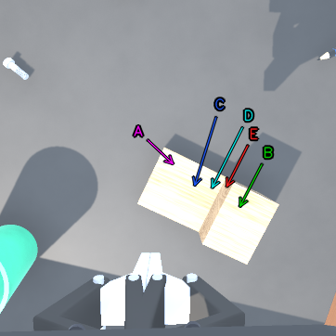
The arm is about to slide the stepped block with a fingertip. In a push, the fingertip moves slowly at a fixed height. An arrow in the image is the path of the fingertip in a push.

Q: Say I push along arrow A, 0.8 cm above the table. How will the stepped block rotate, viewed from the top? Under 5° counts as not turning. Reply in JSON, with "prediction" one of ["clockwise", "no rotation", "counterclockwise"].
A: {"prediction": "no rotation"}
